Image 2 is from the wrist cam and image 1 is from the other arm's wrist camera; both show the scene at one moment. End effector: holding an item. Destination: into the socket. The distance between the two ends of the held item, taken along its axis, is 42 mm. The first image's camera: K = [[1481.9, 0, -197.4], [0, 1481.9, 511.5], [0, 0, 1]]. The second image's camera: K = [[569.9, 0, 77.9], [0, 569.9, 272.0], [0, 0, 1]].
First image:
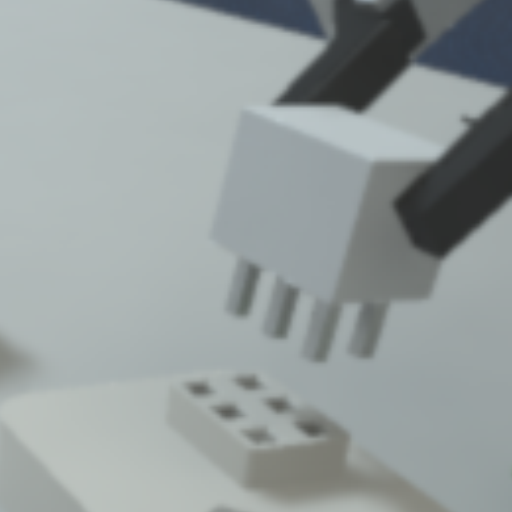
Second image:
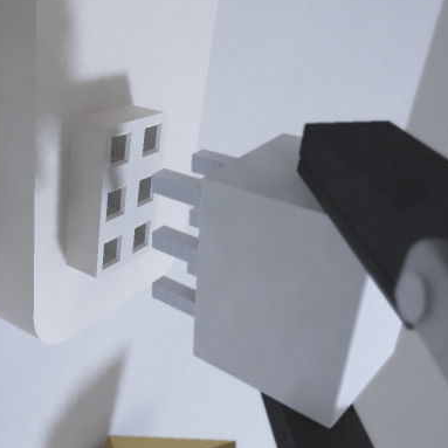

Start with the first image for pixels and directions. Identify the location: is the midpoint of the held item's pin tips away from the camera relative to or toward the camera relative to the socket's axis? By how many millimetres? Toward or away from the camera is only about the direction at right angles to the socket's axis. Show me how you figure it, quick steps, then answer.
The first image: tip at (296, 333), socket at (257, 407)
The second image: tip at (176, 224), socket at (132, 196)
Let g be the gap along the axis, d the offset away from the first image's camera, and s the offset to the right in the first image
s ≈ 5.3 mm
In the first image it looks 15.9 mm out along the axis: 0.92 g + 0.4 d = 15.9
In the second image it looks 2.7 mm across the axis (down is positive): 0.98 d - 0.19 s = 2.7
Solving: g = 15.6 mm, d = 3.8 mm
Answer: 3.8 mm away

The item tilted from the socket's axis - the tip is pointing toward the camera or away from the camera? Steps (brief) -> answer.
If it were straight, the item would be seen about 69° from end-on
It's seen about 72° from end-on
Its rear end leans 72 - 69 = 3° away from the camera, so its tip points toward the camera
Answer: Toward

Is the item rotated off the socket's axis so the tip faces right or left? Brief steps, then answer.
Tip at (296, 333)
30 mm back along its center line: (338, 190)
If it were straight, that would be at (321, 189)
The difference has a component of 16.8 px right
At about 5.4 px/mm, that's 16.8 / 5.4 = 3.1 mm
Its rear end leans asin(3.1 / 30) = 6° that way, so its tip points left
Answer: Left

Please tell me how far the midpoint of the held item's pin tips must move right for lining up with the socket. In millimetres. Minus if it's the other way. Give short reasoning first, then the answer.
Tip at (296, 333), socket at (257, 407)
Gap along the axis ≈ 15.7 mm
Pushed straight in, it lands at (284, 404)
Its miss has a component of 26.7 px right
Scale that way ≈ 5.0 px/mm
Offset = 26.7 / 5.0 = 5.3 mm
Answer: -5.3

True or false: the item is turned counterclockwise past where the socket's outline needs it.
True

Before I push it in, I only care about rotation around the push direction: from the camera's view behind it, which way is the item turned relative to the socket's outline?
Counterclockwise
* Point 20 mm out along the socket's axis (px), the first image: (271, 317)
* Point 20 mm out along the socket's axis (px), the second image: (210, 221)
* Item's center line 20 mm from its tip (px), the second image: (265, 257)
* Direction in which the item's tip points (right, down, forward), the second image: [-0.69, -0.35, 0.63]
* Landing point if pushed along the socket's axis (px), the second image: (114, 204)
